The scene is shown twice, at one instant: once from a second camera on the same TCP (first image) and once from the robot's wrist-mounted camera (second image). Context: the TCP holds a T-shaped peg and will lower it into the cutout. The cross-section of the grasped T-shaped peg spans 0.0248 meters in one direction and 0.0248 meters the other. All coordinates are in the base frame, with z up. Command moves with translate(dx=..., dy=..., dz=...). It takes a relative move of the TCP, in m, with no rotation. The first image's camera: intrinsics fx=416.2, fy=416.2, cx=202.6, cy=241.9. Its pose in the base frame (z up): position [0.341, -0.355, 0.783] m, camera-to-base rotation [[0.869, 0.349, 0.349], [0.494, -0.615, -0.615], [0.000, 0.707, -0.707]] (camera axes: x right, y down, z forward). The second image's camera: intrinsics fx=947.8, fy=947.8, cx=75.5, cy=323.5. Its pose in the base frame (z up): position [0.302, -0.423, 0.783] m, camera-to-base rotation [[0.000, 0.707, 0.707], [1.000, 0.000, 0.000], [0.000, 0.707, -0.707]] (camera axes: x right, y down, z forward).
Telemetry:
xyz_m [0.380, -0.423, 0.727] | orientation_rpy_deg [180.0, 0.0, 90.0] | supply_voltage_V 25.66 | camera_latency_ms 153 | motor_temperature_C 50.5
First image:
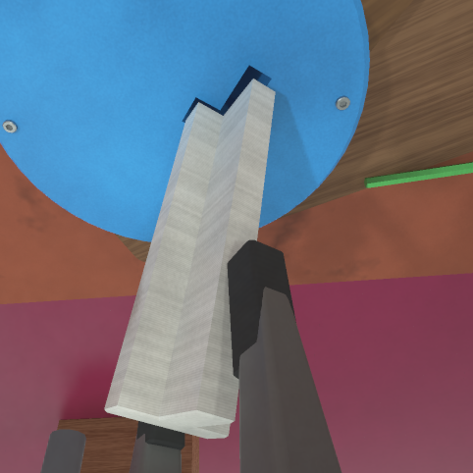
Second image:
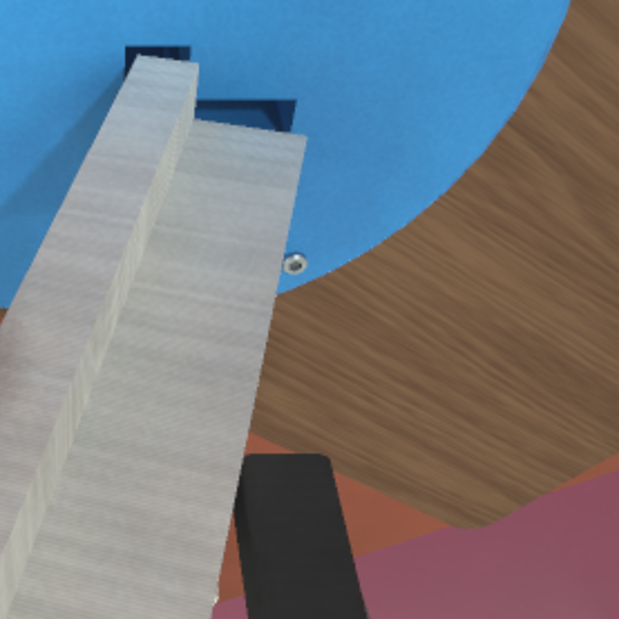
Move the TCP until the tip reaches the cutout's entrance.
translate(dx=0.000, dy=-0.001, dz=-0.005)
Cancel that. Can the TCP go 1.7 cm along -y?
translate(dx=0.000, dy=-0.017, dz=0.000)
